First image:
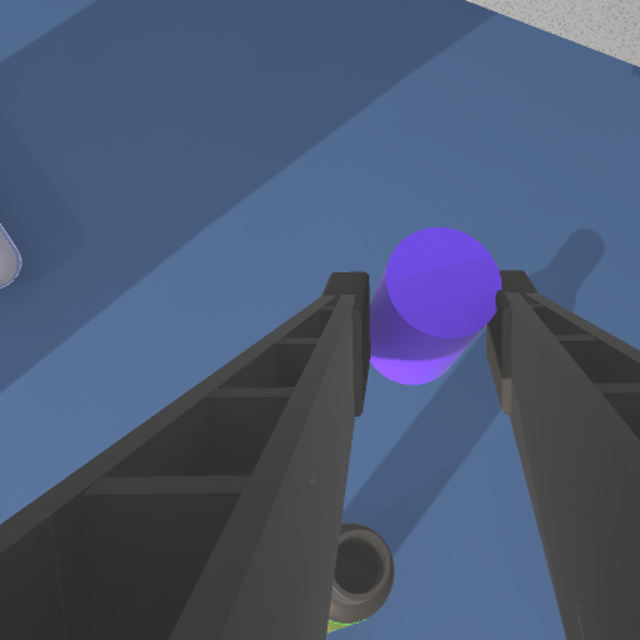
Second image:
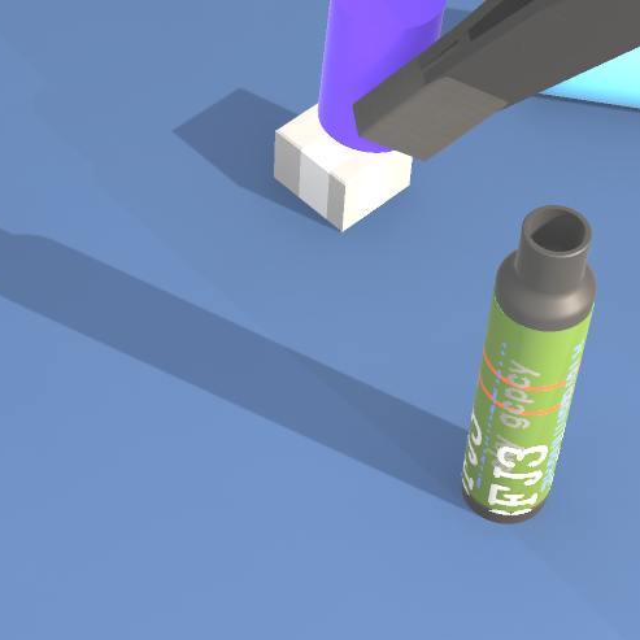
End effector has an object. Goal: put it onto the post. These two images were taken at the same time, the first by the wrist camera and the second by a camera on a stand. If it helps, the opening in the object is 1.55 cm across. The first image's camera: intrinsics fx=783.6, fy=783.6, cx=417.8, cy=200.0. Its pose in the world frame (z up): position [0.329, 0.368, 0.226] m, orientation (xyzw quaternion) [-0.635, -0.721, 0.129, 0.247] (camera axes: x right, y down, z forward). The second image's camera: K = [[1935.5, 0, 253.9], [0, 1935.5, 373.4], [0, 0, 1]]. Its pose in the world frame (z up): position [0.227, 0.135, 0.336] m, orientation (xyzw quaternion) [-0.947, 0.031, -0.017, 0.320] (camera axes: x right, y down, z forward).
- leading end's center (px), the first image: (410, 335)
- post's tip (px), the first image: (358, 563)
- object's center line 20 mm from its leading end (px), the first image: (431, 301)
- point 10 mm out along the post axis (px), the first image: (365, 558)
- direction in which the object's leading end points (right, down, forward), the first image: [-0.20, 0.46, 0.87]
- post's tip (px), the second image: (557, 230)
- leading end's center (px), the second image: (371, 115)
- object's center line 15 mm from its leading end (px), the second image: (379, 55)
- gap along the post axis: 32.5 mm
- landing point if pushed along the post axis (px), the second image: (361, 231)
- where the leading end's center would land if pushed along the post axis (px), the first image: (385, 384)
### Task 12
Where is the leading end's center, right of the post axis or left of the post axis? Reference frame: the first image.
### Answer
right
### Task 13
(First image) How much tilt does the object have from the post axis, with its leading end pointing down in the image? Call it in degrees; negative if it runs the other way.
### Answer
-3
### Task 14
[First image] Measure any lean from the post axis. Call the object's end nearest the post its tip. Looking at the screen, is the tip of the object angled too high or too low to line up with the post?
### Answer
Too high
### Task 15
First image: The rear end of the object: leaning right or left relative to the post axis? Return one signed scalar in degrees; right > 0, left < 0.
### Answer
0
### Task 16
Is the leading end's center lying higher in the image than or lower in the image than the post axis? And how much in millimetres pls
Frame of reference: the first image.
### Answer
39.1 mm higher
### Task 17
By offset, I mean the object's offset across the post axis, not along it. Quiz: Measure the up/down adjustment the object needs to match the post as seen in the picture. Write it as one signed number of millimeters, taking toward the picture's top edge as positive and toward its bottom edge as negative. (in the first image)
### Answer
-39.1 mm
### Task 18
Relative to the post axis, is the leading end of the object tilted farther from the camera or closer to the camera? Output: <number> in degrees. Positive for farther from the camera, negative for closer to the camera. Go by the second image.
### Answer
-1
